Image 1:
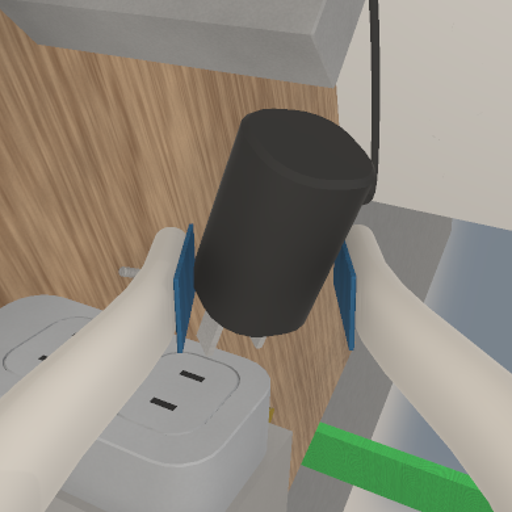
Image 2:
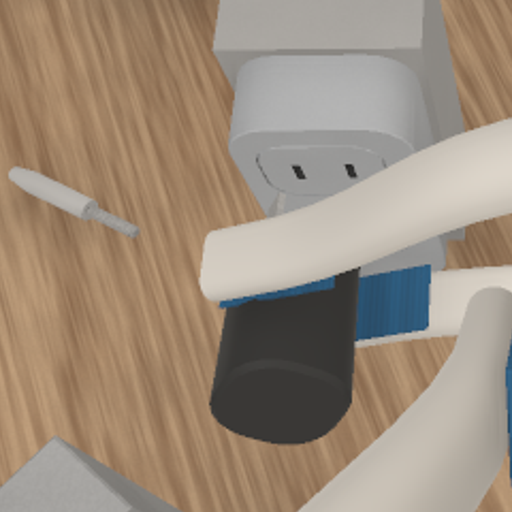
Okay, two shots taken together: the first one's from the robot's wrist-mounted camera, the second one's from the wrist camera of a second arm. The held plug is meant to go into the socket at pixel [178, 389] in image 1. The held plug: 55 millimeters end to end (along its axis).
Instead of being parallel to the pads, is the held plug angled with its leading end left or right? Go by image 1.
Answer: left

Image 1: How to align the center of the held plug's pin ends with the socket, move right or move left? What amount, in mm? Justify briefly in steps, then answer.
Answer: Leading end at [228, 342], socket at [178, 389]
Gap along the axis ≈ 17.8 mm
Pushed straight in, it lands at [226, 406]
Its miss has a component of 48.9 px right
Scale that way ≈ 4.14 px/mm
Offset = 48.9 / 4.14 = 11.8 mm
Answer: 11.8 mm left

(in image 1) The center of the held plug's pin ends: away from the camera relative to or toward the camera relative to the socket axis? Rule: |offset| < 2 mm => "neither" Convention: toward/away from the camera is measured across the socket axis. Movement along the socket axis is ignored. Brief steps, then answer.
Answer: Image 1: leading end at [228, 342], socket at [178, 389]
Image 2: leading end at [304, 211], socket at [325, 171]
Let g be the gap along the axis, d the offset away from image 1's camera, and s the offset to the right in image 1
s ≈ 11.8 mm
In image 1 it looks 10.0 mm out along the axis: 0.8 g + 0.6 d - 0.03 s = 10.0
In image 2 it looks -3.8 mm across the axis (right is positive): -0.7 d - 0.72 s = -3.8
Solving: g = 18.0 mm, d = -6.7 mm
Answer: toward

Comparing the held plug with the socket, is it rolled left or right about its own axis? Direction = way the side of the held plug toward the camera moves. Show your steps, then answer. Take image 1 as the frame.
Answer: Across its leading end, its midline runs from [200, 347] to [255, 338]
Matched to the socket, that would run from [212, 360] to [244, 326]
So it's rolled about 35° left
Answer: left

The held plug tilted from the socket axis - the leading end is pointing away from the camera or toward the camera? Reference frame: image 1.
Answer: away

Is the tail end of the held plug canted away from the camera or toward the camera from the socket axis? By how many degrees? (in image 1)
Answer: 14° toward

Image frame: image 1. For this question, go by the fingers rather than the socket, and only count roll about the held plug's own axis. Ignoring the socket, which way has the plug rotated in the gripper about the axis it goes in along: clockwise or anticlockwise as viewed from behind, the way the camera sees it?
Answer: anticlockwise

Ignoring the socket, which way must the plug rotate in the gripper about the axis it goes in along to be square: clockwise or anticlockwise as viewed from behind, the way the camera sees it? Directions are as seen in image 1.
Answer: clockwise

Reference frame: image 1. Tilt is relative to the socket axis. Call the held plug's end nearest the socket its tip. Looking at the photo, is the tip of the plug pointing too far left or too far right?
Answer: It's pointing too far left.

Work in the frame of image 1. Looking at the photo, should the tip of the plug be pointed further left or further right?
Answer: It should be pointed further right.
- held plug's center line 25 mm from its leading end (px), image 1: [261, 262]
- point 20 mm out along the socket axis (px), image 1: [178, 319]
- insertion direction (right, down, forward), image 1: [-0.05, 0.93, 0.37]
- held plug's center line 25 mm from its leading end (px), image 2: [294, 292]
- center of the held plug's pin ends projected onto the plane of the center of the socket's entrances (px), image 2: [310, 143]

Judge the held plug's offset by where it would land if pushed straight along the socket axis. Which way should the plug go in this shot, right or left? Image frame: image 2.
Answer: It should go right.

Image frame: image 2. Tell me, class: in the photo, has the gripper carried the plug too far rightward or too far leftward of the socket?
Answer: It has carried it too far leftward.

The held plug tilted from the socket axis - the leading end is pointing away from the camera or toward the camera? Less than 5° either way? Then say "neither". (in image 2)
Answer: away

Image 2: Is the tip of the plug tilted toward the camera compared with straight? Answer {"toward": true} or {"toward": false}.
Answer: {"toward": false}
